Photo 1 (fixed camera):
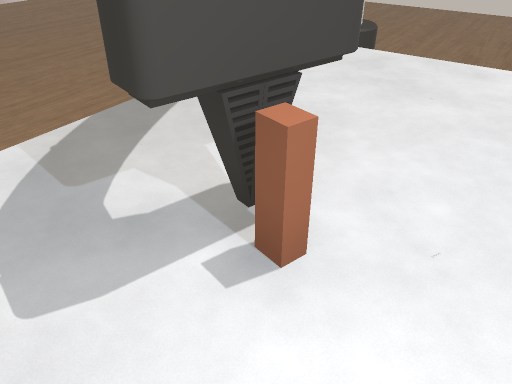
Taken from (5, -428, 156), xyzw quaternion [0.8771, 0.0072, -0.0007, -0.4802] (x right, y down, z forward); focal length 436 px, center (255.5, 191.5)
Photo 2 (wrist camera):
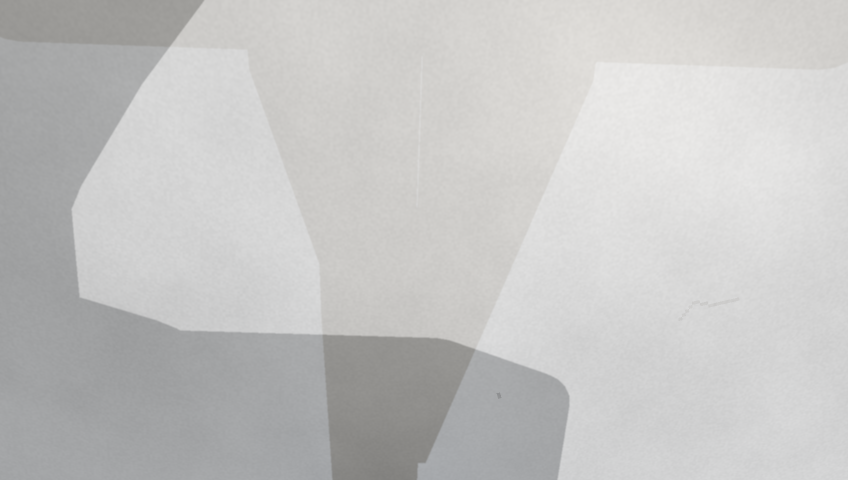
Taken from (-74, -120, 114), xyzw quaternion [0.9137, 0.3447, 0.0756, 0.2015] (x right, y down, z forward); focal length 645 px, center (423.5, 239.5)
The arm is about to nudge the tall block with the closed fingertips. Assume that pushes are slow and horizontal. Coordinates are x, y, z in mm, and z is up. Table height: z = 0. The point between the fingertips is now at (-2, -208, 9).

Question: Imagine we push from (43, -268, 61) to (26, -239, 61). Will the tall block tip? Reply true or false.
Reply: true
